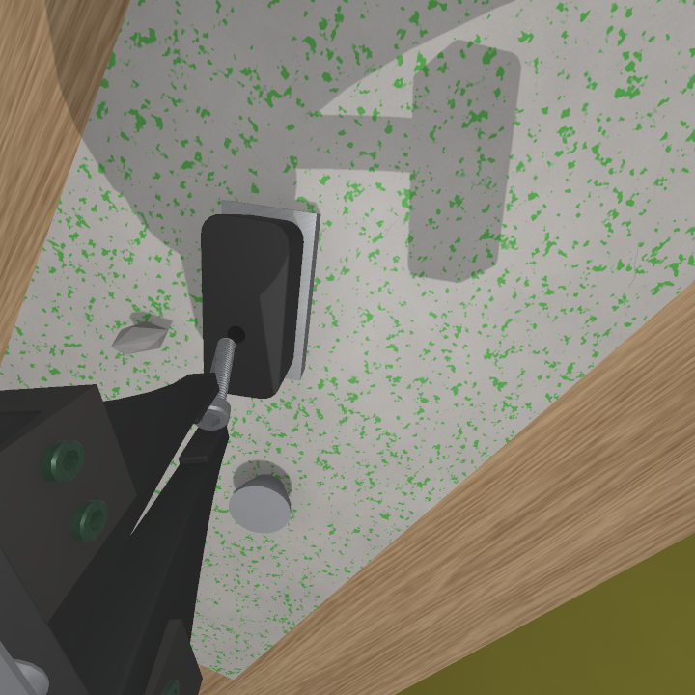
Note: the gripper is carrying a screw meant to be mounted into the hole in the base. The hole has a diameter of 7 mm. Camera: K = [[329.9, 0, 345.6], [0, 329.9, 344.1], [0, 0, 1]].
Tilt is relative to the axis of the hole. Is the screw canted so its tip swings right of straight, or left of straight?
Left
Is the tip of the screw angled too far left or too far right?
Too far left
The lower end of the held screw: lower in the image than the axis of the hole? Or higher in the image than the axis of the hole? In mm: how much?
0.2 mm higher
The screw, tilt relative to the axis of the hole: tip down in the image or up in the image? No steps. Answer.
up
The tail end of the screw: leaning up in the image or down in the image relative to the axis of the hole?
down
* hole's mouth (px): (236,334)
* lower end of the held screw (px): (226,344)
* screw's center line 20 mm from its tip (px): (218,383)
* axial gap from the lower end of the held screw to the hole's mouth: 10.5 mm
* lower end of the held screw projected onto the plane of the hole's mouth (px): (237,334)
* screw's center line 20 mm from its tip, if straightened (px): (199,369)
